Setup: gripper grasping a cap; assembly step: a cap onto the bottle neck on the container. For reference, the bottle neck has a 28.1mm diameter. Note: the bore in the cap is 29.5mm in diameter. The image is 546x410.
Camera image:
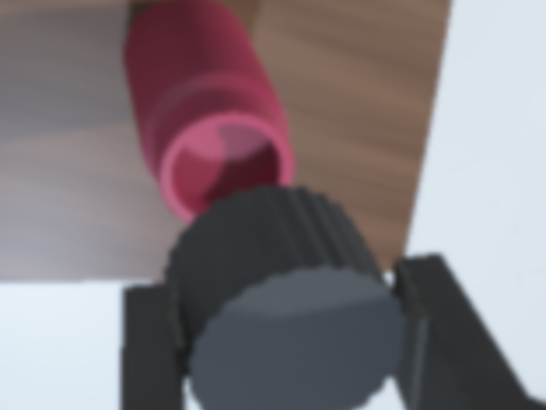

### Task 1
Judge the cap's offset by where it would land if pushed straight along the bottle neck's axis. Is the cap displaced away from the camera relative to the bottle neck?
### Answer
No
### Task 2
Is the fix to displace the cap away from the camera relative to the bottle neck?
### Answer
Yes
